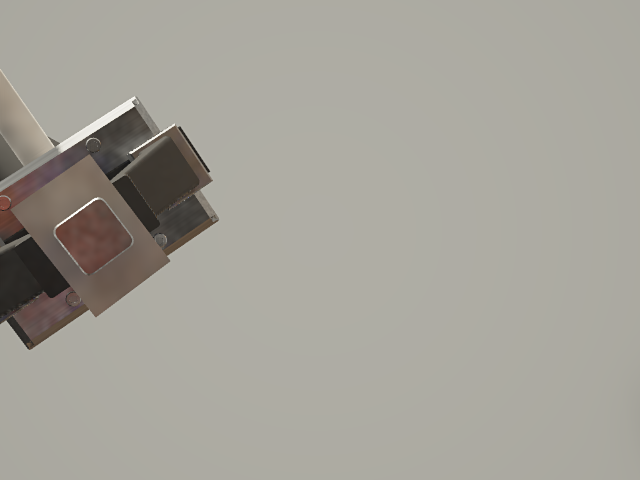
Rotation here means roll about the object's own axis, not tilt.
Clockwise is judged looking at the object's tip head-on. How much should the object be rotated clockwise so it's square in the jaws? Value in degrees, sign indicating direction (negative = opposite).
2.3
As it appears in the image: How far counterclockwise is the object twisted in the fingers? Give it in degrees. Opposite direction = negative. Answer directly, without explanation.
2.3
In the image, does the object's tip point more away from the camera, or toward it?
toward
